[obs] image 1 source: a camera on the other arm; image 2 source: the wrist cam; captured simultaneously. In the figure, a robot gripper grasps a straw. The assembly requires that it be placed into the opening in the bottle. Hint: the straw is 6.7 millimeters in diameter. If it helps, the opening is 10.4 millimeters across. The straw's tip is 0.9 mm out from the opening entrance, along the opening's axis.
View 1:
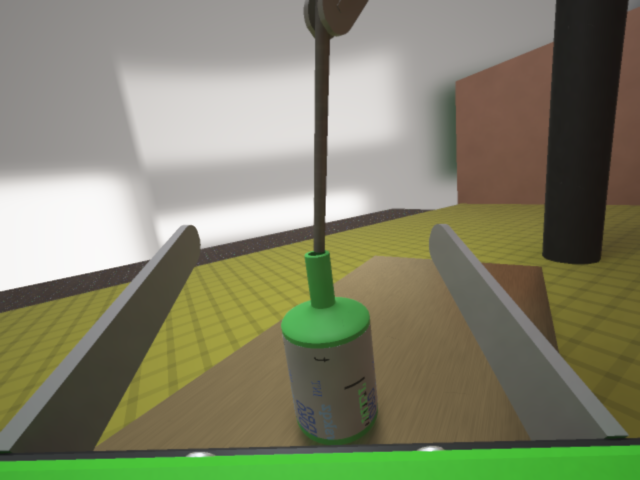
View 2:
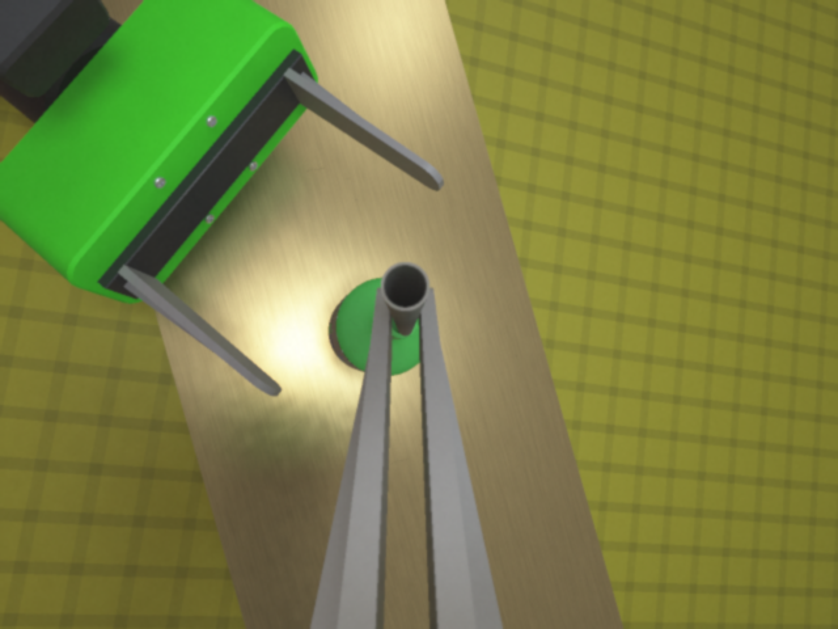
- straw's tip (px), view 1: (319, 250)
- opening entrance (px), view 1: (316, 253)
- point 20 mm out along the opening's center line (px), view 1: (312, 218)
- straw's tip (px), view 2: (405, 328)
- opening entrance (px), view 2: (402, 322)
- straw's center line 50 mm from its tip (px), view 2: (405, 323)
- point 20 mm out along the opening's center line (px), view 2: (412, 320)
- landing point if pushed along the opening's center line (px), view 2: (405, 328)
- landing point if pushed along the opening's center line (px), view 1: (319, 251)
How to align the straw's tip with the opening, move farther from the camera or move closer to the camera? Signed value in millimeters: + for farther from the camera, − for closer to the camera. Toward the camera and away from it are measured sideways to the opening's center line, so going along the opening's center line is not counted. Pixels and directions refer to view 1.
-2.7
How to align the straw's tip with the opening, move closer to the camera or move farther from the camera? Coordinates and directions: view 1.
closer
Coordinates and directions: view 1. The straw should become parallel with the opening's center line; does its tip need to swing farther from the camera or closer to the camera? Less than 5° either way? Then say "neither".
closer
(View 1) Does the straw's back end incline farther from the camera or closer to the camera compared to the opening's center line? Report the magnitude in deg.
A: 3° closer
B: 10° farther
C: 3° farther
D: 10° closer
D
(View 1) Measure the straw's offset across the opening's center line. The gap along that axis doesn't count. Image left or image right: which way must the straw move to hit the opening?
Image left
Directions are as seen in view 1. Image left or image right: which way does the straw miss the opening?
Image right
